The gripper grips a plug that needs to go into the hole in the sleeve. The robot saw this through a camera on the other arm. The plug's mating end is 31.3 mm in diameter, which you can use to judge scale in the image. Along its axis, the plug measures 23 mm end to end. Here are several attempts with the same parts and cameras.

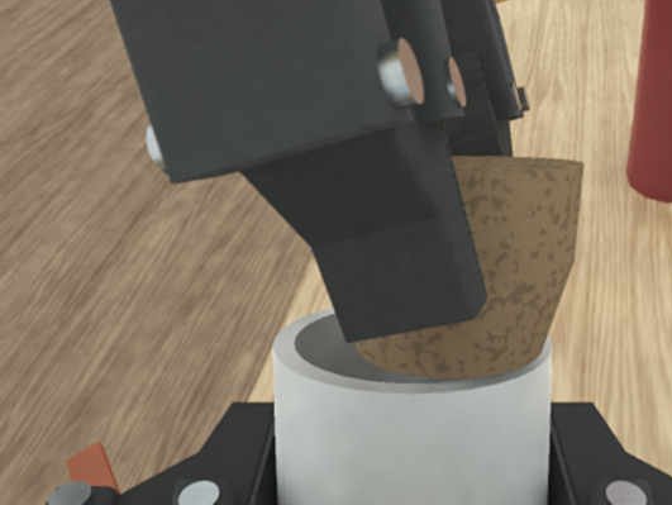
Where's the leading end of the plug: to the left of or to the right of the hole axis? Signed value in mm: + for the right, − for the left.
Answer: 4.9

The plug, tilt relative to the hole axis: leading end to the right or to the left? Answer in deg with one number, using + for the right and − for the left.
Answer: 1

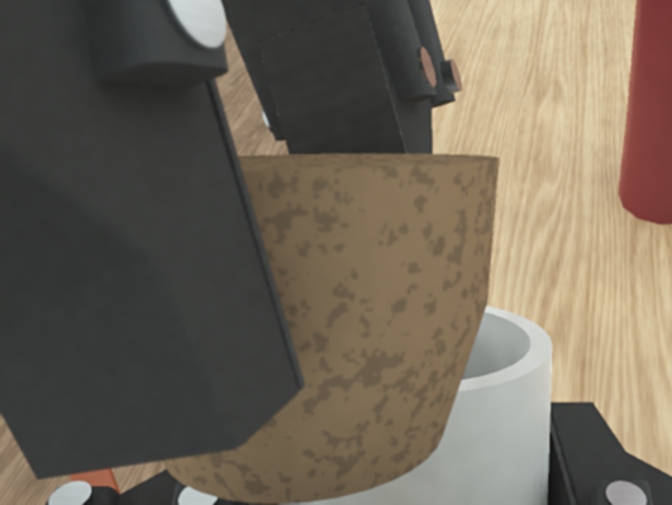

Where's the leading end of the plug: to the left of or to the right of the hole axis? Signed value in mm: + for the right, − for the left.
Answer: -11.3

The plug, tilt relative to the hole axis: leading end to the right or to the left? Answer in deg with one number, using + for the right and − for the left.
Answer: 1

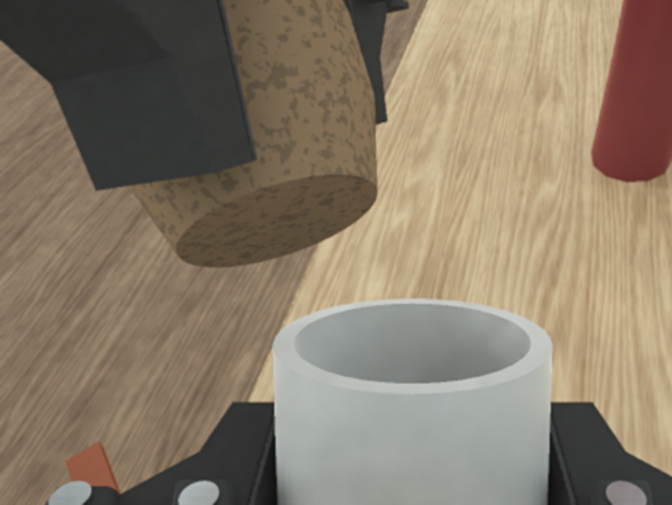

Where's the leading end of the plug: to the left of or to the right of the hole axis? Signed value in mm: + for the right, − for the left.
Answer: -16.2

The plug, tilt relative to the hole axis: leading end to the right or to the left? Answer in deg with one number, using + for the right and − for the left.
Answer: 18

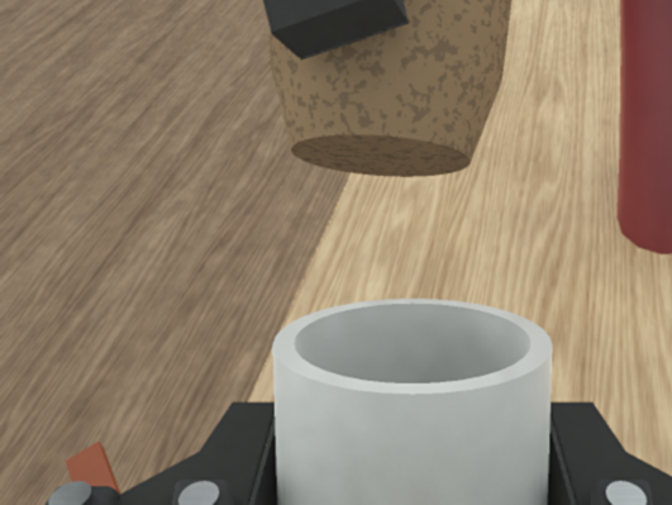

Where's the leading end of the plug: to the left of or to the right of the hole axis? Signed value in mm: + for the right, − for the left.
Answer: -4.1

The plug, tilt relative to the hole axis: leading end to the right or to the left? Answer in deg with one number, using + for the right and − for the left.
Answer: -4

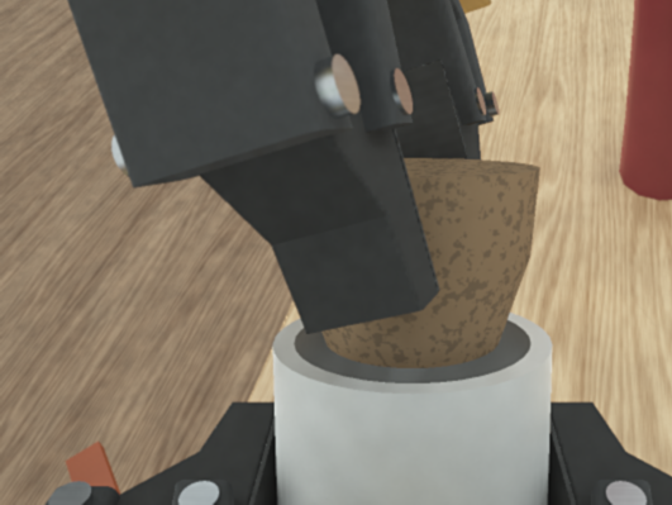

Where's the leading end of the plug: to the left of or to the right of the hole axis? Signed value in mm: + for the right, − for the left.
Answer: 0.0

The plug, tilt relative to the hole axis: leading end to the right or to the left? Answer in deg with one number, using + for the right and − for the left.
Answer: 0
